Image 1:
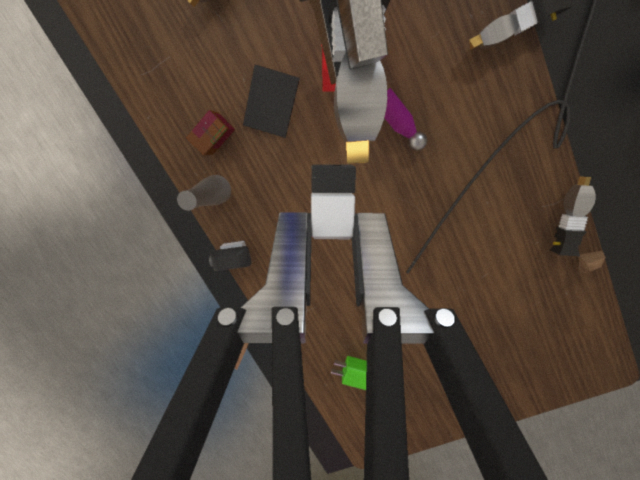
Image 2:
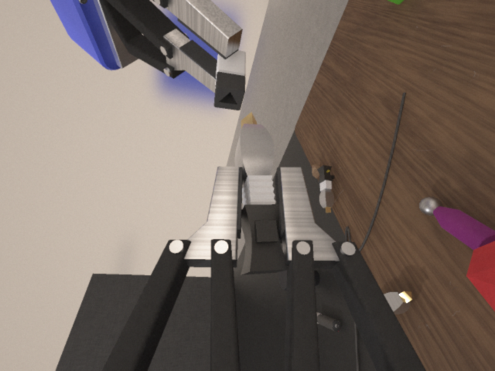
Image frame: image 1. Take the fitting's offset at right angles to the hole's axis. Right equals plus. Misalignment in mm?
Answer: 9 mm

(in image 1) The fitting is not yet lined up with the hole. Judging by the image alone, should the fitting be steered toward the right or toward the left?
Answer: Toward the left

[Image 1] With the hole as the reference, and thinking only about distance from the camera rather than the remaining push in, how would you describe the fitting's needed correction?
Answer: Closer to the camera

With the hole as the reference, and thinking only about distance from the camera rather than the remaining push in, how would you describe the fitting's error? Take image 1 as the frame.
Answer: Further from the camera than the target

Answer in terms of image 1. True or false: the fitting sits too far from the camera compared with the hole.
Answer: True

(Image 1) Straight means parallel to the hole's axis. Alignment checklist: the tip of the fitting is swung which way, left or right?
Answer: right

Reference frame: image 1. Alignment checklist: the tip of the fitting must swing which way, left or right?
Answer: left

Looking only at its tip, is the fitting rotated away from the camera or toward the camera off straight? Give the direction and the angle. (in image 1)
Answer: Toward the camera, 4°

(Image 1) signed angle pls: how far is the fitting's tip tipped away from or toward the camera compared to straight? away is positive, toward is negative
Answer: -4°
